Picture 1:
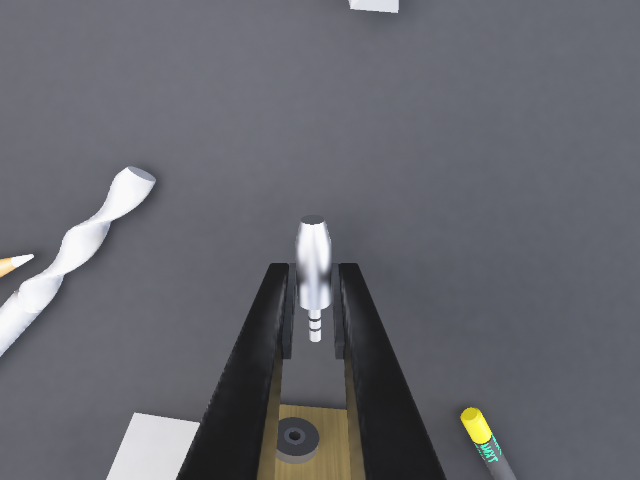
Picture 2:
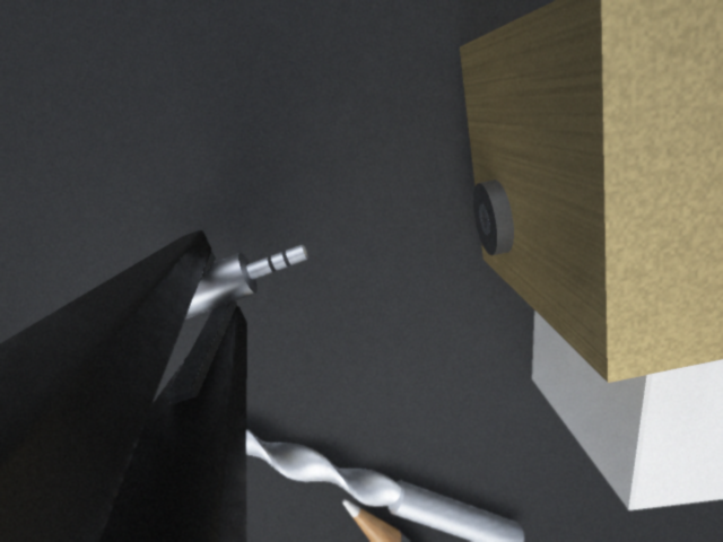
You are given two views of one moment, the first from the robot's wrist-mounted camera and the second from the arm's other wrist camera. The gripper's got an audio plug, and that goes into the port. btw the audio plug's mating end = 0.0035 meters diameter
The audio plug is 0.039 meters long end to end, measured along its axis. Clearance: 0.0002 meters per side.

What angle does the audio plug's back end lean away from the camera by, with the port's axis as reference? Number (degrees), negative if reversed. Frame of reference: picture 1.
-3
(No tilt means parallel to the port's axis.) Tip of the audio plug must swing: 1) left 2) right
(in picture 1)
1
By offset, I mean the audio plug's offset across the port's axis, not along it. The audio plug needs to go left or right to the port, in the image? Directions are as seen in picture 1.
Left
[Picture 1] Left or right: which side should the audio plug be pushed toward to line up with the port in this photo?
left
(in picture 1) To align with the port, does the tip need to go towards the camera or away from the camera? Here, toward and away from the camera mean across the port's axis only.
Away
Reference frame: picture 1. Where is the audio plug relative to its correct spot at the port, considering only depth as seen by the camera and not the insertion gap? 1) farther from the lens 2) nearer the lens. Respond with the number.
2
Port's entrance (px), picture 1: (294, 435)
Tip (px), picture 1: (315, 339)
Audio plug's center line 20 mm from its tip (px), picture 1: (314, 282)
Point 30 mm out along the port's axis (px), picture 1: (305, 364)
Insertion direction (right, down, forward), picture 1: [-0.13, 0.90, 0.42]
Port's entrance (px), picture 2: (484, 219)
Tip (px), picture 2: (306, 251)
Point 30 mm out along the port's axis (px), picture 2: (354, 246)
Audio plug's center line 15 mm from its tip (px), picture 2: (243, 274)
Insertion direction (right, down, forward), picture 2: [0.98, -0.20, -0.01]
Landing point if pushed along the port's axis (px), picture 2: (485, 214)
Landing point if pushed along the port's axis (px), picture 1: (299, 439)
